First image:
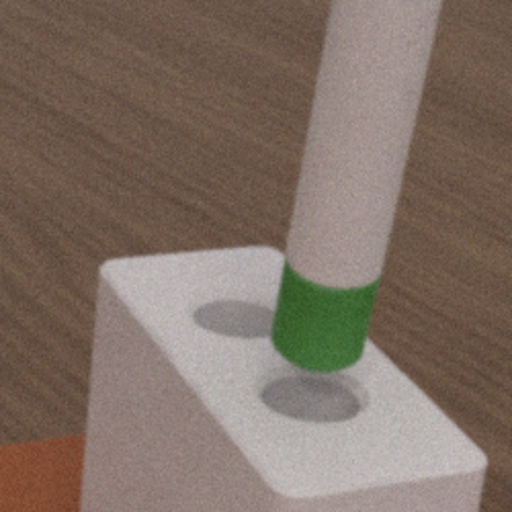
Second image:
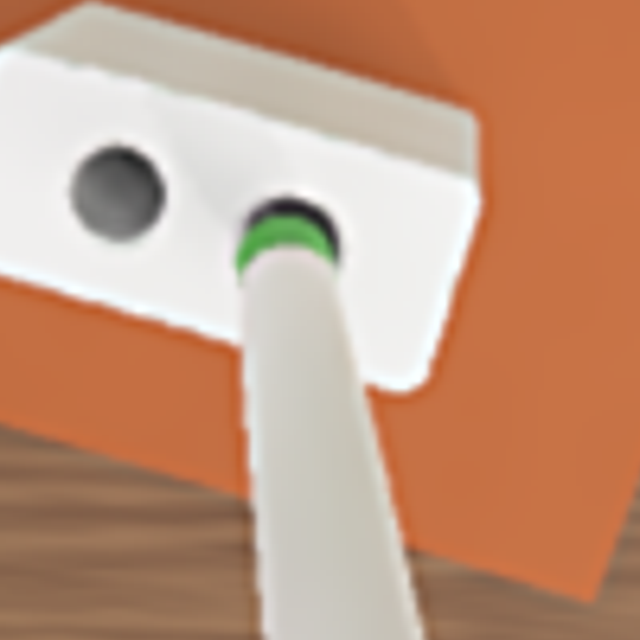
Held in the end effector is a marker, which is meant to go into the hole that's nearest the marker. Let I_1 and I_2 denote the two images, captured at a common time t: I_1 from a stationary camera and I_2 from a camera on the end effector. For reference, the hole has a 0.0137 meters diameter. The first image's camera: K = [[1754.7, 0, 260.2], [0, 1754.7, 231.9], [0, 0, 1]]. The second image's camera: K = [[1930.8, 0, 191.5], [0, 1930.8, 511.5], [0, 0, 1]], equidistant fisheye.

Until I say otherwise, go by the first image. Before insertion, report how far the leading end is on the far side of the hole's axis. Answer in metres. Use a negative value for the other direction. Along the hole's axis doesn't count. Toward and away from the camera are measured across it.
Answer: 0.000
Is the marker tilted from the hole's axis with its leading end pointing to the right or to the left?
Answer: left
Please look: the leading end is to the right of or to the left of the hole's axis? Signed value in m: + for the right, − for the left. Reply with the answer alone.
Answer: 0.000
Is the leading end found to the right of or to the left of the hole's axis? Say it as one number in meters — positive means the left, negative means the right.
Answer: 0.000
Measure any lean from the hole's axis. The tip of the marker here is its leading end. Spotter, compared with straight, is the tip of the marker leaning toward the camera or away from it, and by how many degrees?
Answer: Away from the camera, 8°
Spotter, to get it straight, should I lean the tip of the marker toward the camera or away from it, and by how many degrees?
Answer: Toward the camera, 8°
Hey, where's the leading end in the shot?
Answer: (315, 347)
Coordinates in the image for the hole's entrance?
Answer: (311, 392)
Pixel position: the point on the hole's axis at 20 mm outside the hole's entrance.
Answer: (329, 261)
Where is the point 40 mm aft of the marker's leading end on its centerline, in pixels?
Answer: (368, 89)
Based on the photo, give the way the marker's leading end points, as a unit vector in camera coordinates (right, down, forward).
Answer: [-0.15, 0.83, 0.53]
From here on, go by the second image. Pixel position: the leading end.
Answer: (283, 261)
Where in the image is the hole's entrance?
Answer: (288, 246)
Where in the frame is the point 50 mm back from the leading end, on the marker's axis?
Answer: (305, 396)
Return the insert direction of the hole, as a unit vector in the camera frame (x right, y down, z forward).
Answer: [0.14, -0.35, 0.93]
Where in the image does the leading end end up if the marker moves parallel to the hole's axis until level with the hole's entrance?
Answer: (288, 249)
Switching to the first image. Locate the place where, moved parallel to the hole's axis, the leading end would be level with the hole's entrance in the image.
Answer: (309, 393)
